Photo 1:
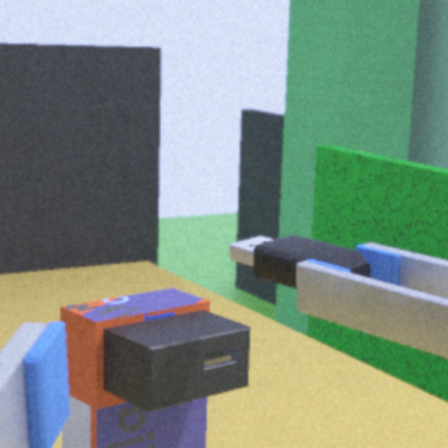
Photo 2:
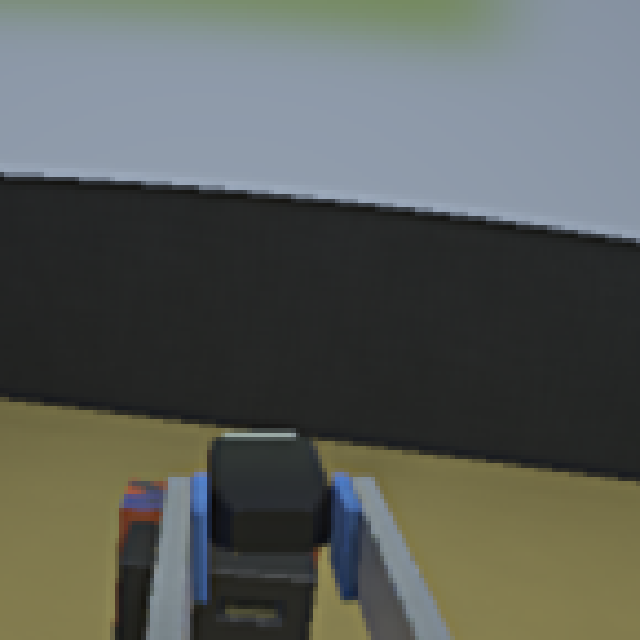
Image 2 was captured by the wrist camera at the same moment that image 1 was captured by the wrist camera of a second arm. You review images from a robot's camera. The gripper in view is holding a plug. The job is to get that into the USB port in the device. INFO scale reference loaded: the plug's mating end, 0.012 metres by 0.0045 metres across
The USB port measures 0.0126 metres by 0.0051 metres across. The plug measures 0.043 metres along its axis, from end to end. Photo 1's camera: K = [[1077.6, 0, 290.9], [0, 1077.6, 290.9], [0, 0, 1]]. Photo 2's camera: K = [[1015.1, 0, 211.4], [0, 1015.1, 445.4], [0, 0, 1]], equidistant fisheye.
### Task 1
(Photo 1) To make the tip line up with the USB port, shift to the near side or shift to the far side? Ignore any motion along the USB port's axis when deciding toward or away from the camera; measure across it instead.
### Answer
far side

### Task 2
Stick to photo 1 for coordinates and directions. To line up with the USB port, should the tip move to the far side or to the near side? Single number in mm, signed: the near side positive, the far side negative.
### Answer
-16

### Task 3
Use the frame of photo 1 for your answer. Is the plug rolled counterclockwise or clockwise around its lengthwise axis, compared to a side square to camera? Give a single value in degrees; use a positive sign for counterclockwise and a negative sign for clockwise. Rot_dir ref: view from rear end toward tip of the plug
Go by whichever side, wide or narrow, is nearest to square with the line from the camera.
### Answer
22.5

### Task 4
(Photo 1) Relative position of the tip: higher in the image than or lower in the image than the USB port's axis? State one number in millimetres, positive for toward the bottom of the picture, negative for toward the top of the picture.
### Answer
-33

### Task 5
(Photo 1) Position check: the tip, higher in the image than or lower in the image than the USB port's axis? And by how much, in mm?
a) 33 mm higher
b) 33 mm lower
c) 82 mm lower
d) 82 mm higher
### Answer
a

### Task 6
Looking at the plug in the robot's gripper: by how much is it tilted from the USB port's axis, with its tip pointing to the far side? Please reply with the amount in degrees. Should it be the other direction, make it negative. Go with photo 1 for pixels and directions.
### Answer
-1.1
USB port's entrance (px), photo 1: (220, 358)
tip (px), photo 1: (245, 247)
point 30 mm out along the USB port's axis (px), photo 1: (288, 385)
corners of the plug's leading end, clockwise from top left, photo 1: (228, 244), (260, 236), (261, 251), (229, 259)
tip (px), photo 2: (258, 444)
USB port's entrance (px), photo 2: (251, 610)
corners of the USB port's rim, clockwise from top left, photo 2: (219, 595), (285, 601), (282, 625), (217, 620)
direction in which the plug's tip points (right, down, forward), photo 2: [0.00, -0.27, 0.96]
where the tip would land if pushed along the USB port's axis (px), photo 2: (257, 426)
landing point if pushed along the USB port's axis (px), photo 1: (217, 240)

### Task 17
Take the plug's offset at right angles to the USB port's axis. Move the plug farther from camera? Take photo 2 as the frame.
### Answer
Yes

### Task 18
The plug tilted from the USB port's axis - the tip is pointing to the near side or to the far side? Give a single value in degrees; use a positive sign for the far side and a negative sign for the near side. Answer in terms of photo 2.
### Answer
-0.1
